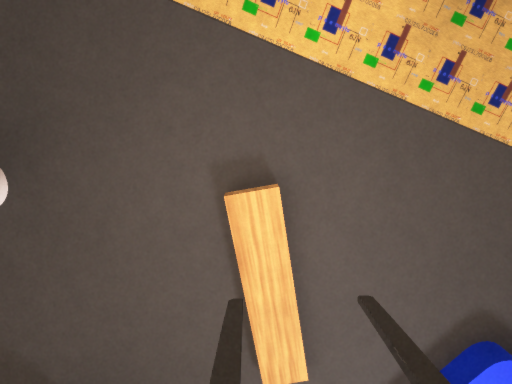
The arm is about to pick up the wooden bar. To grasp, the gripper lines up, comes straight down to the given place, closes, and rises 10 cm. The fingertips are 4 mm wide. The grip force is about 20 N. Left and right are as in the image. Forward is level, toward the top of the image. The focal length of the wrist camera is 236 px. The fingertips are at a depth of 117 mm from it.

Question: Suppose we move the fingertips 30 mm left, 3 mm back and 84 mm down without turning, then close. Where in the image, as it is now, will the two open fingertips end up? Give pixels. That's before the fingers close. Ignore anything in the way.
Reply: (209, 237) and (277, 236)

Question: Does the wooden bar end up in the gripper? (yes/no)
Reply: no

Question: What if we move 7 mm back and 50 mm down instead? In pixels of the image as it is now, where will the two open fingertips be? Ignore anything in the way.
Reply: (244, 262) and (325, 260)

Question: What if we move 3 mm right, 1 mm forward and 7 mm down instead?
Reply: (248, 290) and (356, 287)

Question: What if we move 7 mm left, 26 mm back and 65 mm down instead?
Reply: (236, 273) and (308, 272)

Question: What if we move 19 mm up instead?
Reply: (242, 331) and (377, 328)
